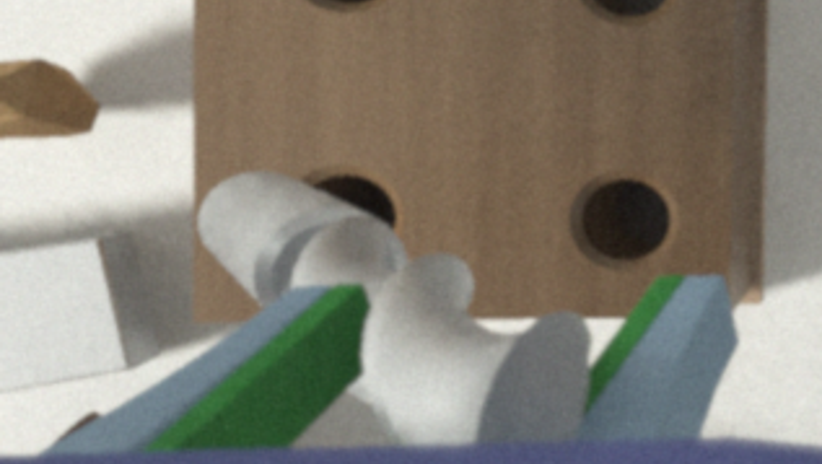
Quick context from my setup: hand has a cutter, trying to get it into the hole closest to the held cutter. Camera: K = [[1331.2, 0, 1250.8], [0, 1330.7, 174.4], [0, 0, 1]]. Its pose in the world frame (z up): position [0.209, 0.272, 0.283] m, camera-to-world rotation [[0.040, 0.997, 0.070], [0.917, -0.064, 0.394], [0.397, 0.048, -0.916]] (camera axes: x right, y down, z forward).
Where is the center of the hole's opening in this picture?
(343, 218)
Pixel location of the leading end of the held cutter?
(259, 219)
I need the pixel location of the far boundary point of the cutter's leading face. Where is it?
(211, 231)
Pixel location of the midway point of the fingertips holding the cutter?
(523, 311)
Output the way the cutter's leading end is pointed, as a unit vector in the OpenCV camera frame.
[-0.68, -0.07, 0.73]
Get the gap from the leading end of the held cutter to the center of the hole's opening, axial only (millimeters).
31.9 mm
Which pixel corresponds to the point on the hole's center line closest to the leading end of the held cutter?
(249, 237)
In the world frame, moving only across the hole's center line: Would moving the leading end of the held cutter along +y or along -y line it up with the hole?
-y
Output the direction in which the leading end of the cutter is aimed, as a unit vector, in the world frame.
[-0.05, -0.33, -0.94]
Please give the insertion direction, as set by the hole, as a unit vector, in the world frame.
[0.01, 0.13, -0.99]
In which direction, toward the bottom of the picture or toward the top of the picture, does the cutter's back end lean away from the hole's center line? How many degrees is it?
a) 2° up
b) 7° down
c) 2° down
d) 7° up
b
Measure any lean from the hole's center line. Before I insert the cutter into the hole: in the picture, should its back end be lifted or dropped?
Lifted
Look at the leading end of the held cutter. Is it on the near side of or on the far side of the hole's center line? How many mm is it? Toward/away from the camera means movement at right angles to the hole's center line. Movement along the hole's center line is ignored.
near side, 1.6 mm
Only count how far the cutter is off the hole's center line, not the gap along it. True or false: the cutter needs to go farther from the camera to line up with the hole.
True
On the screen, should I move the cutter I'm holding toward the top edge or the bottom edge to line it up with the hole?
bottom
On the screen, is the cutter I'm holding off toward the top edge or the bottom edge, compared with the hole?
top
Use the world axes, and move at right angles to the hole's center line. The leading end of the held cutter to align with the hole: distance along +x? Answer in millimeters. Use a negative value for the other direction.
2.2
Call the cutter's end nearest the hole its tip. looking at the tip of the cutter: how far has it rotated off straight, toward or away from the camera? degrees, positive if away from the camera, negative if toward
+26°
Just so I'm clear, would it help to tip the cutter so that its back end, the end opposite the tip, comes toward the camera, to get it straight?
No
